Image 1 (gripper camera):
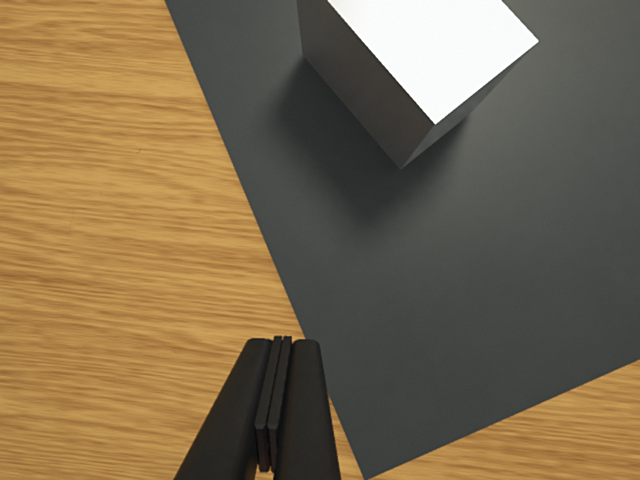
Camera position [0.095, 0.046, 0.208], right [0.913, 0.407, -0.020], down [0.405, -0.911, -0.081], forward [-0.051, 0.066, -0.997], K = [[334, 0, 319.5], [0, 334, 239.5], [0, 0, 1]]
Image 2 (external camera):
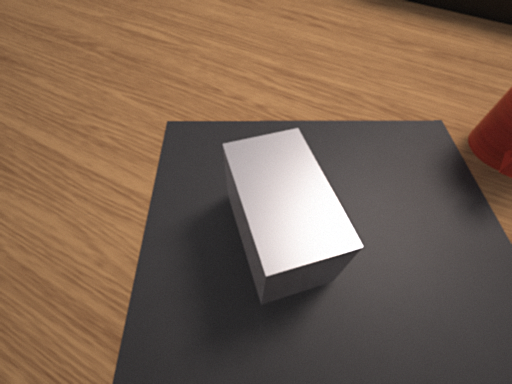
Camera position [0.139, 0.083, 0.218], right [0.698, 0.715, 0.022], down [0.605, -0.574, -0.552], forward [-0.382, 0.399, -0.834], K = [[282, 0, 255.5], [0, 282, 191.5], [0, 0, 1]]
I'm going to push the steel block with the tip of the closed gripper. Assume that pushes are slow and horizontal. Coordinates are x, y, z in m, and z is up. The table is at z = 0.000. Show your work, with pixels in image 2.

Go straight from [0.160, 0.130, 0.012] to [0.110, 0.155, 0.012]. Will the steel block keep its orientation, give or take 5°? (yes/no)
Center of mass: [279, 215]
Path: [322, 345] to [291, 264]
The line of the push goes through the center of mass.
That leaves almost no lever to turn it.
Answer: yes
